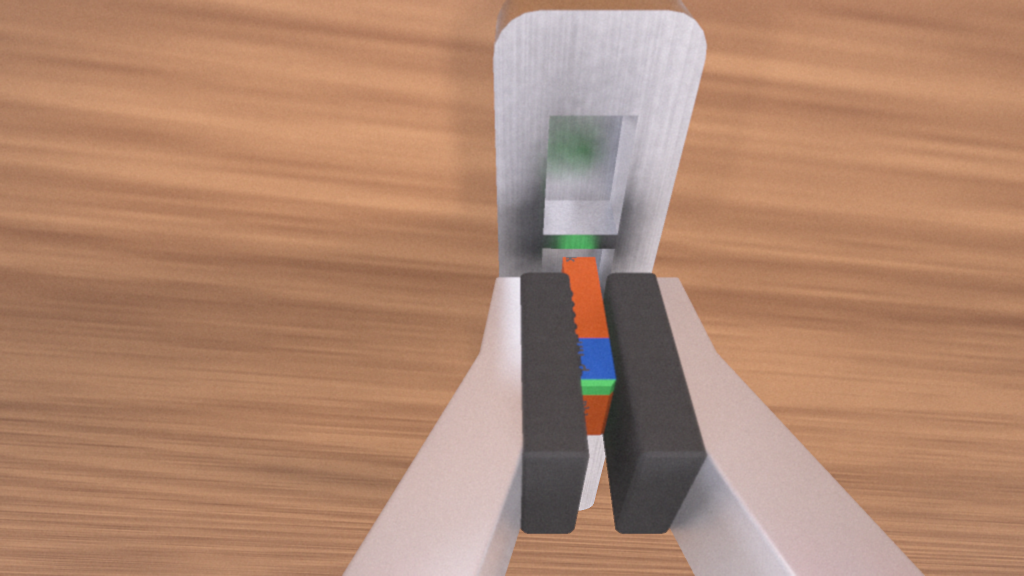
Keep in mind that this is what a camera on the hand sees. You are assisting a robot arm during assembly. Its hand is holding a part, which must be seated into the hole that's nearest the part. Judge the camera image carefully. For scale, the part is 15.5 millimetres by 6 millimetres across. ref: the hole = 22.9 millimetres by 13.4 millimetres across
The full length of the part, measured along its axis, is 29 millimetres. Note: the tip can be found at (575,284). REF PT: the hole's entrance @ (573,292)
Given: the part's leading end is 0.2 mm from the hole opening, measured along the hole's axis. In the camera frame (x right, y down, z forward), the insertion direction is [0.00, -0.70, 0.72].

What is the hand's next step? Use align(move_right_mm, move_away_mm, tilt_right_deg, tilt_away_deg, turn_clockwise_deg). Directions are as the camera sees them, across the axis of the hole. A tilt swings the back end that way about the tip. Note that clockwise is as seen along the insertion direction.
align(-0.4, 2.3, 0, 0, 0)
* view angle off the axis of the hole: 46 degrees
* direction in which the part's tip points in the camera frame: [0.00, -0.69, 0.72]
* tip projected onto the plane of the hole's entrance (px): (575,283)
